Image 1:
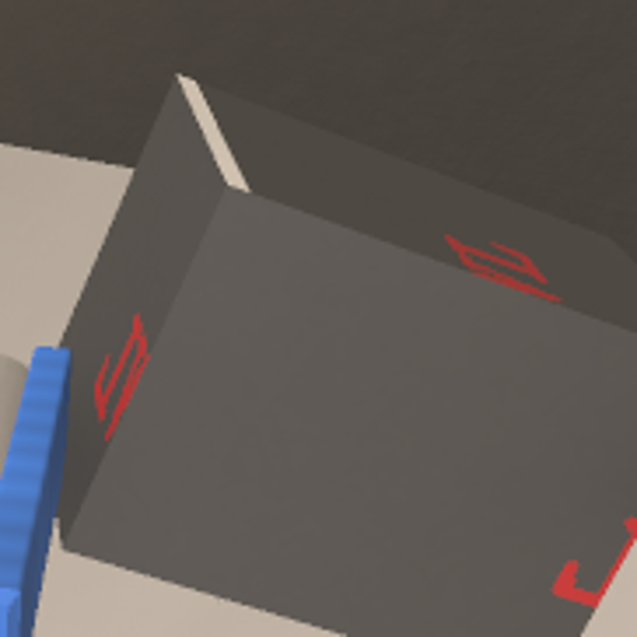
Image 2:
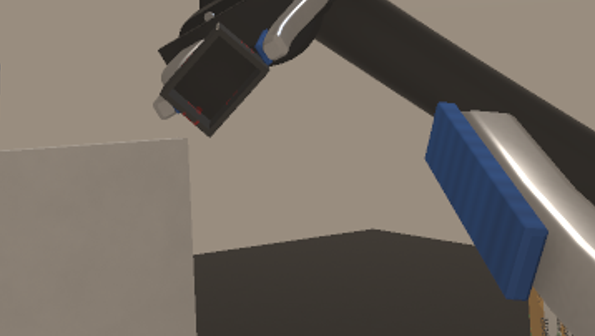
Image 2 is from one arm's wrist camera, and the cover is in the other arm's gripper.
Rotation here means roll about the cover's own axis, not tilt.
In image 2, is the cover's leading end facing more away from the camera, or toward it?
Toward
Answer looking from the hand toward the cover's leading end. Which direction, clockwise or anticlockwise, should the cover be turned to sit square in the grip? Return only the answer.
Anticlockwise
